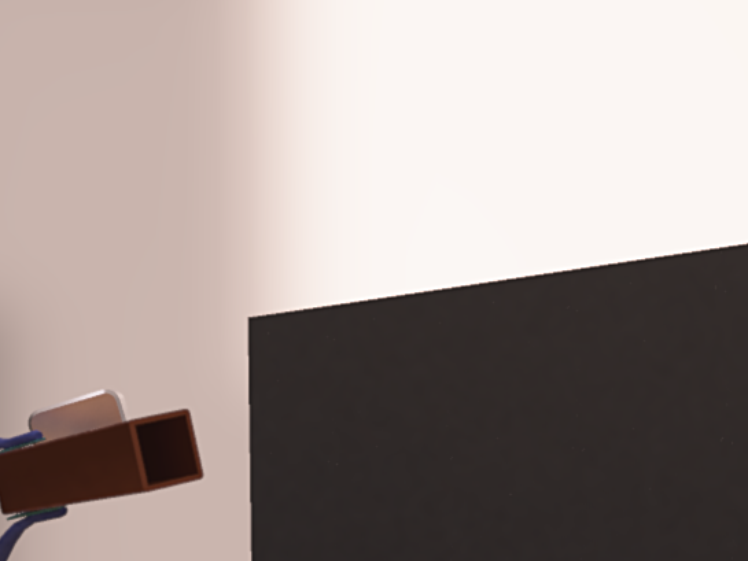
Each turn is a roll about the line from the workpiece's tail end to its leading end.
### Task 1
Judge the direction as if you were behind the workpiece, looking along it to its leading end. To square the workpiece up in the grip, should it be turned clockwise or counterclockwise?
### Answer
clockwise
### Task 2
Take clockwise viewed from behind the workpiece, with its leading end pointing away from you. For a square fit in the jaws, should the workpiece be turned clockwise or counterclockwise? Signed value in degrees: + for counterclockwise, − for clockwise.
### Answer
-7
